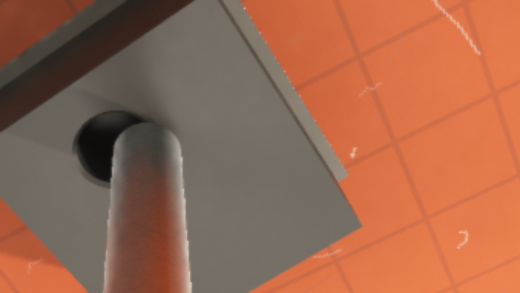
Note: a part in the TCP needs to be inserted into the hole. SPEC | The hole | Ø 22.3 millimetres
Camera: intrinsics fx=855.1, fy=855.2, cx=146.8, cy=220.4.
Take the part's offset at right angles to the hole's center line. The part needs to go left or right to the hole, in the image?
Left
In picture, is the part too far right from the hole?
Yes
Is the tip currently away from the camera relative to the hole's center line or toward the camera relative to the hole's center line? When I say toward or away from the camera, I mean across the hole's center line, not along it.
away
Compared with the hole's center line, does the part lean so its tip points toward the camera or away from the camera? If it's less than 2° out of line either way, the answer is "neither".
neither
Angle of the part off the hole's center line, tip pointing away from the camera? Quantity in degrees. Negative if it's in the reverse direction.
1
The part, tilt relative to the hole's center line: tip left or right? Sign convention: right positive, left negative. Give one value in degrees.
5
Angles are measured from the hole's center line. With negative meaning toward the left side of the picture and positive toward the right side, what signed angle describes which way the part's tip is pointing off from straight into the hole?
+5°
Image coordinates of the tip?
[147, 153]
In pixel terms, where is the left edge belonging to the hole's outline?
[77, 157]
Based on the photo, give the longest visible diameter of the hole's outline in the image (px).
79 px
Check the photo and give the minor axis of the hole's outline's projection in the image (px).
70 px
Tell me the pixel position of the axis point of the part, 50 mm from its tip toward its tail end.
[147, 252]
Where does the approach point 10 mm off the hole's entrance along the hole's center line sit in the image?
[118, 167]
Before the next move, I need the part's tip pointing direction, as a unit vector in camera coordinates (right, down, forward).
[0.00, -0.53, 0.85]
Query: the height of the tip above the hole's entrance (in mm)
2.4 mm
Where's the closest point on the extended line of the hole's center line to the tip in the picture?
[117, 154]
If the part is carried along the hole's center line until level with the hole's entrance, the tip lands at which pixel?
[146, 149]
